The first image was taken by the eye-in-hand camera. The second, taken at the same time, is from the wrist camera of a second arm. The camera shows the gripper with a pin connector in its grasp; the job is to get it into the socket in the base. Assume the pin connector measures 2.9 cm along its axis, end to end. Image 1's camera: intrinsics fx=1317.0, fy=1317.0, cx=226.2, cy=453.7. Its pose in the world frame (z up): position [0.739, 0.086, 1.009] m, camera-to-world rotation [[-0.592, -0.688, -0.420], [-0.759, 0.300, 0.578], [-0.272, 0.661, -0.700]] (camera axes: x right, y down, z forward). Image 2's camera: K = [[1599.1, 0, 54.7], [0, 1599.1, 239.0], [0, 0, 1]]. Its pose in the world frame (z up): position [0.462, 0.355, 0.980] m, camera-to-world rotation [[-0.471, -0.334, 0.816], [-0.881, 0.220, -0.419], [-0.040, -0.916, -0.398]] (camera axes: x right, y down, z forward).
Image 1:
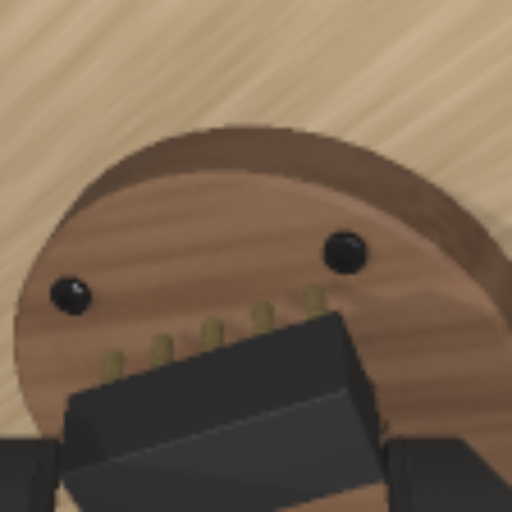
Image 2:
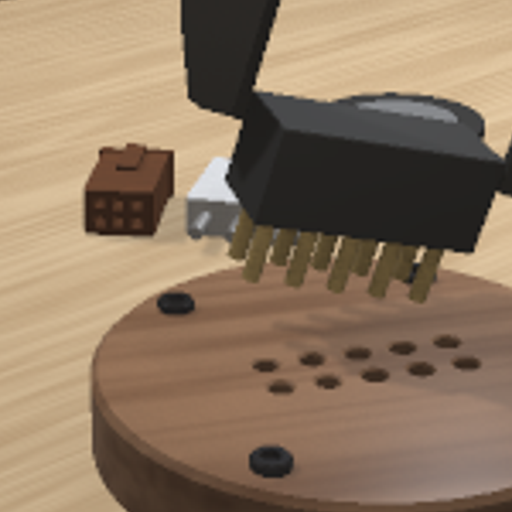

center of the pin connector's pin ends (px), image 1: (222, 345)
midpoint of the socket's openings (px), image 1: (275, 416)
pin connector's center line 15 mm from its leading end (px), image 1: (222, 410)
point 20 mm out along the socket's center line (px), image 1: (242, 501)
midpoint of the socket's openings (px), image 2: (365, 363)
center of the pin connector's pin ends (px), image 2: (326, 277)
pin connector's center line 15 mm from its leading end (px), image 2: (353, 201)
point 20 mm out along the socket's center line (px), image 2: (370, 254)
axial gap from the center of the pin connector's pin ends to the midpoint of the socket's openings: 6.9 mm
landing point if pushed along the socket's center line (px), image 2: (325, 313)
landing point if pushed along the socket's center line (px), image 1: (234, 318)
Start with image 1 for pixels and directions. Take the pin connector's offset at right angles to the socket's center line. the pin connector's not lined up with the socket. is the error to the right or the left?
to the left
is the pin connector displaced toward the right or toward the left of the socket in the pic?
toward the left
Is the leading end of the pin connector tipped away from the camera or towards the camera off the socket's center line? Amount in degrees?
6° away
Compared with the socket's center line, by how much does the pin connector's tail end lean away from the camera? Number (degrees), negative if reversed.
-6
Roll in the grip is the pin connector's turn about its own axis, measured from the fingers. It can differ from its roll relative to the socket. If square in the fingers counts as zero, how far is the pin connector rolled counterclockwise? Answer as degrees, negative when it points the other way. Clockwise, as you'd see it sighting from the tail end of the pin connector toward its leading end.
22
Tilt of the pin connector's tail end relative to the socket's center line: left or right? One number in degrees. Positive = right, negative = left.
15
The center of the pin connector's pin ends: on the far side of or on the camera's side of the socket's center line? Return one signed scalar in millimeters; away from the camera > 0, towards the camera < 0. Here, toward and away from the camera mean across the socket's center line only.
-15.9
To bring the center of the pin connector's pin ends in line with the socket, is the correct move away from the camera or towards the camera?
away
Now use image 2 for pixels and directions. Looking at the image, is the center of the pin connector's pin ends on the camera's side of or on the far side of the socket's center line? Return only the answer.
far side
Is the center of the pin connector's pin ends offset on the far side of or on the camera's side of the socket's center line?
far side
